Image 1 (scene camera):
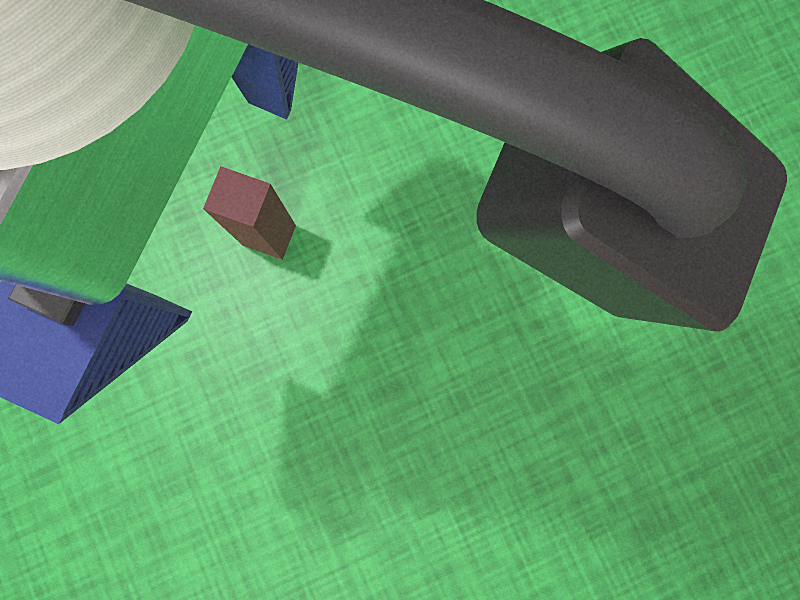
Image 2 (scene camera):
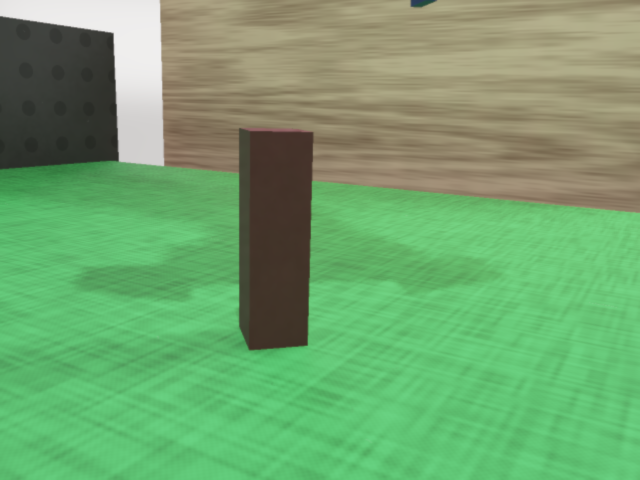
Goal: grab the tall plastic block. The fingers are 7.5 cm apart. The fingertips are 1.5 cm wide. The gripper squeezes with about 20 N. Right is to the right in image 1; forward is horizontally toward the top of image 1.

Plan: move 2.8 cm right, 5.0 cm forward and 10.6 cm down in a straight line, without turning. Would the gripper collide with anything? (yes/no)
yes
